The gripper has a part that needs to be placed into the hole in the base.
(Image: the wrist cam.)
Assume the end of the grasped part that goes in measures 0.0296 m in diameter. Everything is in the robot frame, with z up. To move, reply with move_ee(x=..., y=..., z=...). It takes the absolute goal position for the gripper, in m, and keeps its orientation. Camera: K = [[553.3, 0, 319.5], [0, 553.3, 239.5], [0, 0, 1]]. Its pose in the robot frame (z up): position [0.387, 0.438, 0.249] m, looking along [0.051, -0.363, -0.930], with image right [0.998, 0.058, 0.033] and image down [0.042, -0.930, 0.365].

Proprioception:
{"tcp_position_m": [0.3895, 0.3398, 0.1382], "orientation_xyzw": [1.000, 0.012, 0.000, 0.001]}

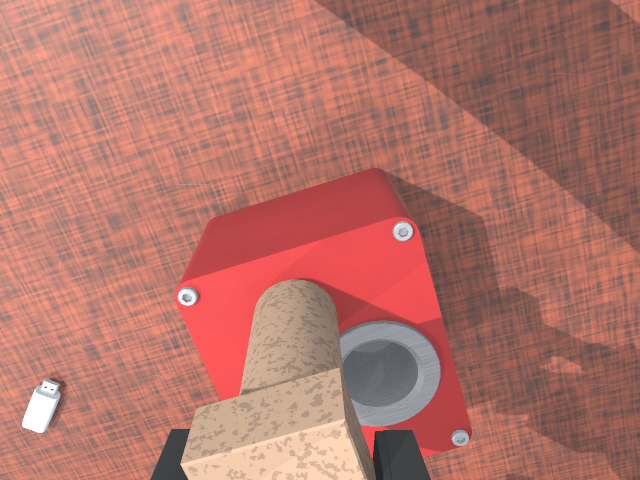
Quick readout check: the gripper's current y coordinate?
0.3398 m
